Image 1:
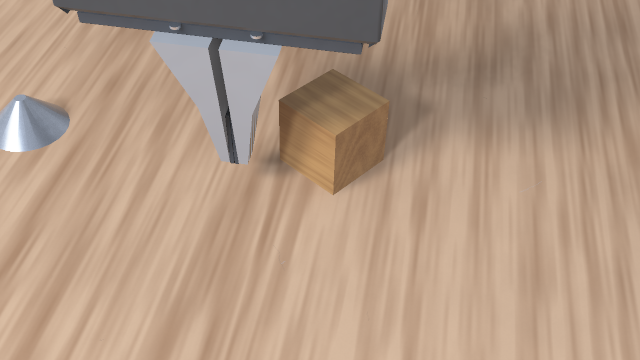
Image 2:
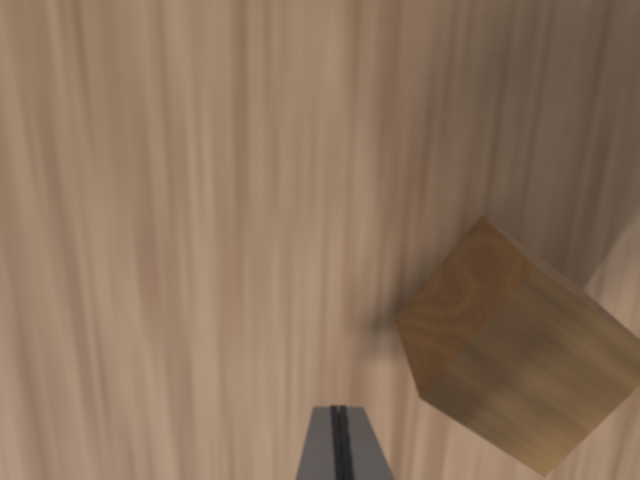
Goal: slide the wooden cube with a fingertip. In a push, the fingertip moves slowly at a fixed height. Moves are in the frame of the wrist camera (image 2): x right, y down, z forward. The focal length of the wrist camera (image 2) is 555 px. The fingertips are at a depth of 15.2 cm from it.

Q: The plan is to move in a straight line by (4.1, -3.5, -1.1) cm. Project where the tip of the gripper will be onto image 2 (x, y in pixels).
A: (501, 295)

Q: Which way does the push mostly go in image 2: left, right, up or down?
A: right

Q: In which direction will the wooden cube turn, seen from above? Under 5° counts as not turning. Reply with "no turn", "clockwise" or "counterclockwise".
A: clockwise
